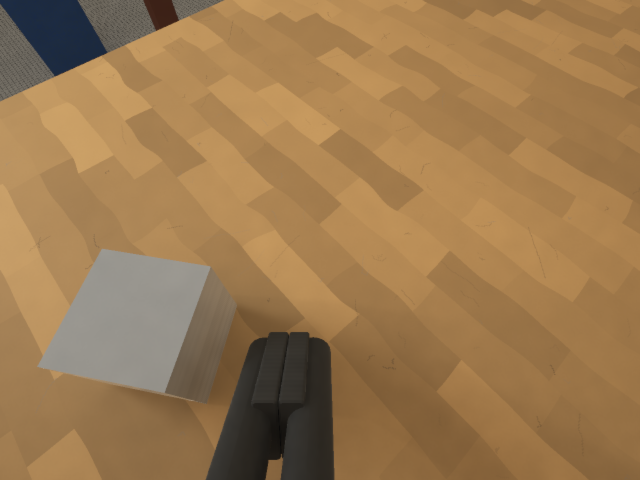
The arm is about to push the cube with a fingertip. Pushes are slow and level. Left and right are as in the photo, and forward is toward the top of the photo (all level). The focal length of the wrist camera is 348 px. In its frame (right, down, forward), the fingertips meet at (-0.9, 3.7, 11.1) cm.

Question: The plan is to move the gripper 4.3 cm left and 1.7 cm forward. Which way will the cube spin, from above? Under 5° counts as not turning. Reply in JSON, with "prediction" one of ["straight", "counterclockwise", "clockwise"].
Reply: {"prediction": "counterclockwise"}

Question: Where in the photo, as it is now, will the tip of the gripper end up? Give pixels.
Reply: (168, 306)

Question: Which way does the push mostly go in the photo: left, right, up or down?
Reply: left

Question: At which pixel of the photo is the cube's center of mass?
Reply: (156, 329)

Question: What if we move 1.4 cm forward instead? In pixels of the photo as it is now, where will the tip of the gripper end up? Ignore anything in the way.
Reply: (291, 314)

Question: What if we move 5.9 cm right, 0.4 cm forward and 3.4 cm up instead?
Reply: (525, 310)

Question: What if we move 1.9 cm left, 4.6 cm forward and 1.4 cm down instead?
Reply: (251, 250)

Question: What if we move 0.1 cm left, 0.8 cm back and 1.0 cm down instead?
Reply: (289, 388)

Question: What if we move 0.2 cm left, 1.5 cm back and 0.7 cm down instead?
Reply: (284, 410)
